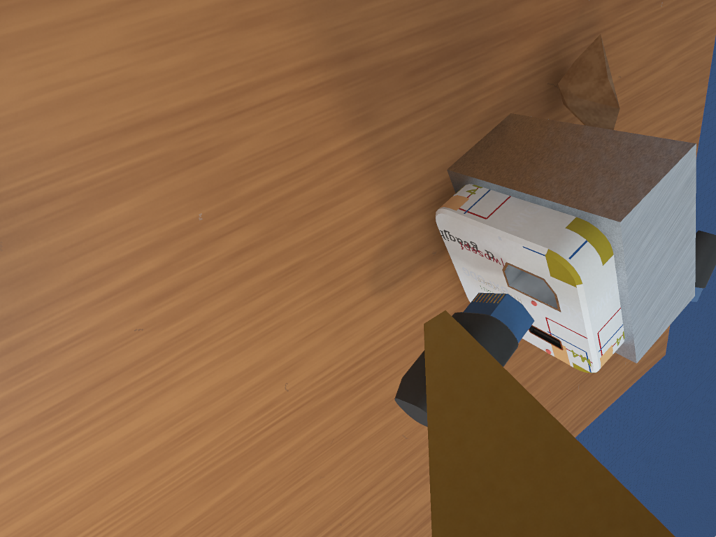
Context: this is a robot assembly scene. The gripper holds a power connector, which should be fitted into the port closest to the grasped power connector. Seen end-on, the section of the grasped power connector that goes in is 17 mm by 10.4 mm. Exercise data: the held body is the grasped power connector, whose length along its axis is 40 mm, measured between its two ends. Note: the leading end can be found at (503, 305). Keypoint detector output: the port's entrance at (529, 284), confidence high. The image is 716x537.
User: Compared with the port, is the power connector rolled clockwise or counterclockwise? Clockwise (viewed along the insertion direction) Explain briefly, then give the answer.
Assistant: Across its leading end, its midline runs from (492, 292) to (512, 318)
Matched to the port, that would run from (498, 293) to (507, 316)
So it's rolled about 23° counterclockwise
Answer: counterclockwise
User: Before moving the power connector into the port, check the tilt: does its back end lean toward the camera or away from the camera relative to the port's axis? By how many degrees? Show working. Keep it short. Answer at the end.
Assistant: Leading end at (503, 305)
30 mm back along its center line: (440, 386)
If it were straight, that would be at (429, 379)
The difference has a component of 1.7 px toward the camera
At about 0.73 px/mm, that's 1.7 / 0.73 = 2.3 mm
Its back end leans asin(2.3 / 30) = 4° that way, so its leading end points away from the camera
Answer: toward, 4 degrees
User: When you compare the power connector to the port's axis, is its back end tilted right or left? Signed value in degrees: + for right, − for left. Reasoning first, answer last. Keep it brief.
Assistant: Leading end at (503, 305)
30 mm back along its center line: (440, 386)
If it were straight, that would be at (429, 379)
The difference has a component of 12.7 px right
At about 3.88 px/mm, that's 12.7 / 3.88 = 3.3 mm
Its back end leans asin(3.3 / 30) = 6° that way, so its leading end points left
Answer: 6
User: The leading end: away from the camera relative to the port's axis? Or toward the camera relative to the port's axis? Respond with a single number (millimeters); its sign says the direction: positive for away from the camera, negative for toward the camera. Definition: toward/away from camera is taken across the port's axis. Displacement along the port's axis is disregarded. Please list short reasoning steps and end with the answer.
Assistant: Leading end at (503, 305), port at (529, 284)
Gap along the axis ≈ 10.0 mm
Pushed straight in, it lands at (525, 282)
Its miss has a component of 0.5 px away from the camera
Scale that way ≈ 1.54 px/mm
Offset = 0.5 / 1.54 = 0.3 mm
Answer: 0.3
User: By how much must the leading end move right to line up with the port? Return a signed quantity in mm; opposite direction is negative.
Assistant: 1.1
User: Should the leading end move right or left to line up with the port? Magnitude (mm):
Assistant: right, 1.1 mm
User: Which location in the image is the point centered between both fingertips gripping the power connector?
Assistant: (456, 348)
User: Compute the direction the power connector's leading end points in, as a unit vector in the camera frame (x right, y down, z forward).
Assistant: [0.64, -0.69, 0.33]
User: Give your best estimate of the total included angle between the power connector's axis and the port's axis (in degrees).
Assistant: 8 degrees
